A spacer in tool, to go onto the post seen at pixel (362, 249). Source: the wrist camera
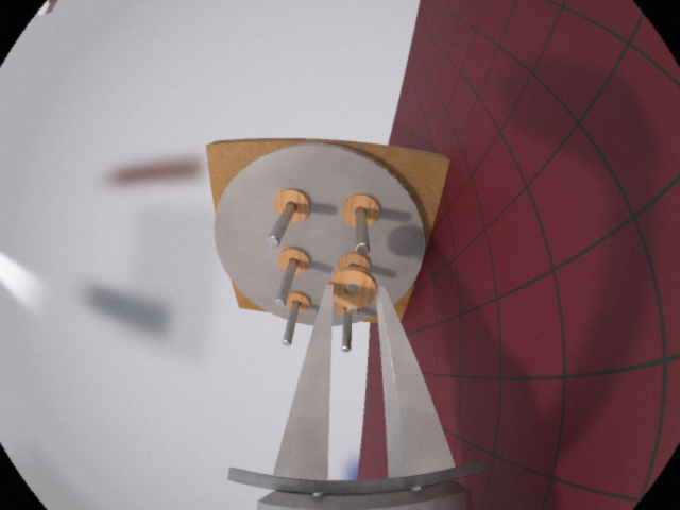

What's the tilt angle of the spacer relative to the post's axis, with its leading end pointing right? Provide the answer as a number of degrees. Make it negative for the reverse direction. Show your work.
Leading end at (353,285)
10 mm back along its center line: (351,295)
If it were straight, that would be at (353,296)
The difference has a component of 2.1 px left
At about 1.59 px/mm, that's 2.1 / 1.59 = 1.3 mm
Its back end leans asin(1.3 / 10) = 7° that way, so its leading end points right
So: 7
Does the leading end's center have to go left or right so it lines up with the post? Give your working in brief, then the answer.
Leading end at (353,285), post at (362,249)
Gap along the axis ≈ 11.4 mm
Pushed straight on, it lands at (353,274)
Its miss has a component of 9.6 px left
Scale that way ≈ 1.49 px/mm
Offset = 9.6 / 1.49 = 6.4 mm
So: Right
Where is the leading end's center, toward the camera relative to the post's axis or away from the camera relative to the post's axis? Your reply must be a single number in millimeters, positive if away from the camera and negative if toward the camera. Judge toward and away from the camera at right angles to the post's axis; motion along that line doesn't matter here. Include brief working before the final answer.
Leading end at (353,285), post at (362,249)
Gap along the axis ≈ 11.4 mm
Pushed straight on, it lands at (353,274)
Its miss has a component of 24.6 px away from the camera
Scale that way ≈ 1.19 px/mm
Offset = 24.6 / 1.19 = 20.7 mm
So: 20.7
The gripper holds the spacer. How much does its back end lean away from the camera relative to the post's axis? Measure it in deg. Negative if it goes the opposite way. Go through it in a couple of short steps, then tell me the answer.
Leading end at (353,285)
10 mm back along its center line: (351,295)
If it were straight, that would be at (353,296)
The difference has a component of 1.2 px toward the camera
At about 1.12 px/mm, that's 1.2 / 1.12 = 1.1 mm
Its back end leans asin(1.1 / 10) = 6° that way, so its leading end points away from the camera
So: -6
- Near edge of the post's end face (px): (362,244)
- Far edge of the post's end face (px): (362,254)
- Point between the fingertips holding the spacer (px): (355,288)
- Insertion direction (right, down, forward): [0.05, -0.58, 0.81]
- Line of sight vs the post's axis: 34°
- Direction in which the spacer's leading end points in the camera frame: [0.18, -0.48, 0.86]
